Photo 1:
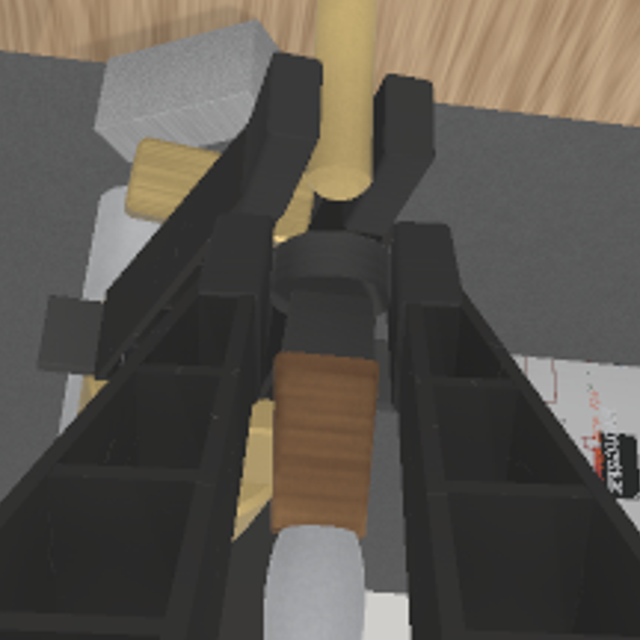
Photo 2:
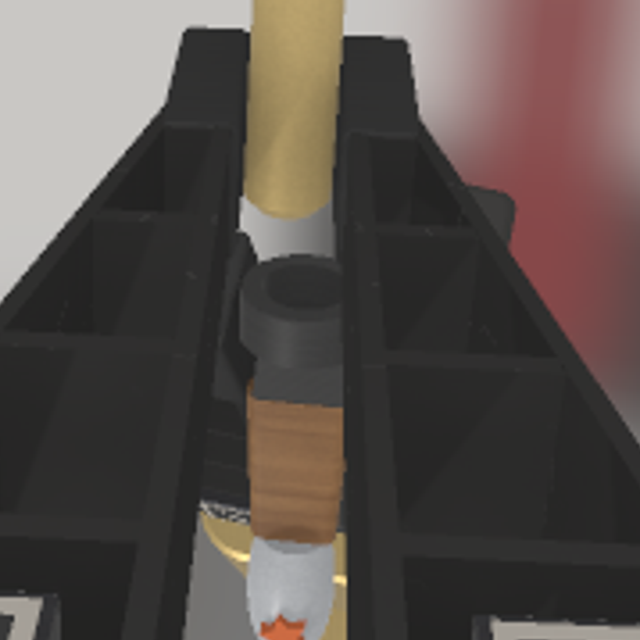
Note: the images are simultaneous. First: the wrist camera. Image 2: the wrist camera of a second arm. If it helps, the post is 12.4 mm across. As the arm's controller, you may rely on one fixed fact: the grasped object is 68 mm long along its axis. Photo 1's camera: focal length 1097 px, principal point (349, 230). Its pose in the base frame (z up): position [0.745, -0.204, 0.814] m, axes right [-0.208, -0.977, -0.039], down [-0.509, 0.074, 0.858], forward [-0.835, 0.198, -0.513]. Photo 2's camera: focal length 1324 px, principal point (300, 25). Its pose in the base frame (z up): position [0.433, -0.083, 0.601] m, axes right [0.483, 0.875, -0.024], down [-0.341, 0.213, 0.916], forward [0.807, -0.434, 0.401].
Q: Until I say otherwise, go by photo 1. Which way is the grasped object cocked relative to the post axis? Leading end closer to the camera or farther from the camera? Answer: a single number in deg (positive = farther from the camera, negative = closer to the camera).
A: 2.3

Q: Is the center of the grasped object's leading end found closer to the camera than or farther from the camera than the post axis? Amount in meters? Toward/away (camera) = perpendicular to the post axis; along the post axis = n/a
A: 0.0137 m closer

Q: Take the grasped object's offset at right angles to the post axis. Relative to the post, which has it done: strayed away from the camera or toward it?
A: toward

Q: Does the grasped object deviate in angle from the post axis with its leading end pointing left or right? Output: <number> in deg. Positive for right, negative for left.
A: 0.3
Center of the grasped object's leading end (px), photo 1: (332, 257)
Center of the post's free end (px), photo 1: (338, 190)
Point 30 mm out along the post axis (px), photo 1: (331, 338)
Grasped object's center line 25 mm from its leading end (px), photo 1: (325, 395)
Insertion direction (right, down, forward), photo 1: [0.04, -0.91, 0.42]
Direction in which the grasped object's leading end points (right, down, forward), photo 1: [0.04, -0.89, 0.46]
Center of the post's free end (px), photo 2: (286, 206)
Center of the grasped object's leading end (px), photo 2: (305, 286)
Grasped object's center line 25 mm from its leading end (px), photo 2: (299, 420)
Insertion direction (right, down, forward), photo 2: [0.06, -0.95, -0.31]
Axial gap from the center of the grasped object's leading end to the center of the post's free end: 0.0199 m
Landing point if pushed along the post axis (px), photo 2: (313, 169)
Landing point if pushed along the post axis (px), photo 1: (337, 155)

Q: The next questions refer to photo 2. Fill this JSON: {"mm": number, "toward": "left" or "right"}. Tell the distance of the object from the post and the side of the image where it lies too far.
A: {"mm": 3.6, "toward": "right"}
